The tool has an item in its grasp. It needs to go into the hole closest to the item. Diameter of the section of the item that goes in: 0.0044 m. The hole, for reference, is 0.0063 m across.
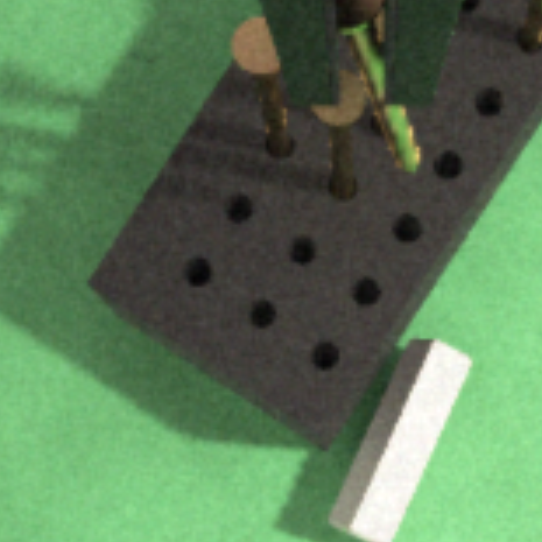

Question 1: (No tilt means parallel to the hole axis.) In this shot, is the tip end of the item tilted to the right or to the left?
It's tilted to the right.
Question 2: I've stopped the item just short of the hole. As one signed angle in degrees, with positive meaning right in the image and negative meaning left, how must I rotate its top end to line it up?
10°
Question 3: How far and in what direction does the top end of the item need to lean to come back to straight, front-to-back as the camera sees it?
3° away from the camera
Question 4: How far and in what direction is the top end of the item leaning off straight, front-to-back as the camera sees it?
3° toward the camera
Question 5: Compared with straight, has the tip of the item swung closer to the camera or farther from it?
farther
